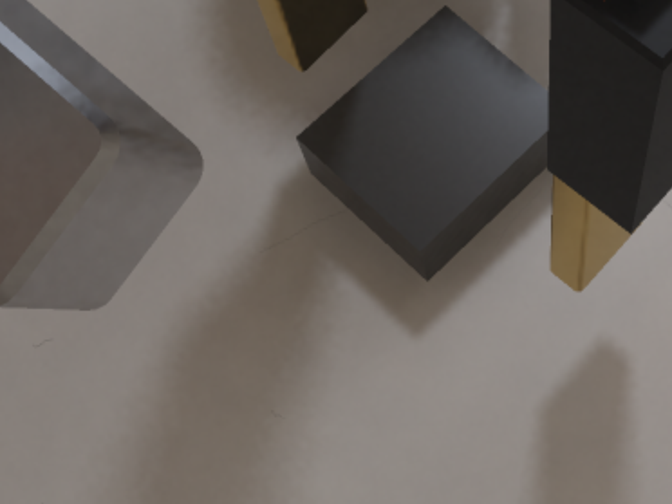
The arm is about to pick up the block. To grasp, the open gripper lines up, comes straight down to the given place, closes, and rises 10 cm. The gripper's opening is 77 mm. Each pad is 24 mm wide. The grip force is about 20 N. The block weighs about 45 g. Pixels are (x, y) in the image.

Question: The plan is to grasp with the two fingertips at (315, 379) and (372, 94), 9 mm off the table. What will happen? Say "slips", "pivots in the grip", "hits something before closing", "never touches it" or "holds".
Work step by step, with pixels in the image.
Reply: Way in: a finger hits the block at (410, 72).
Answer: hits something before closing
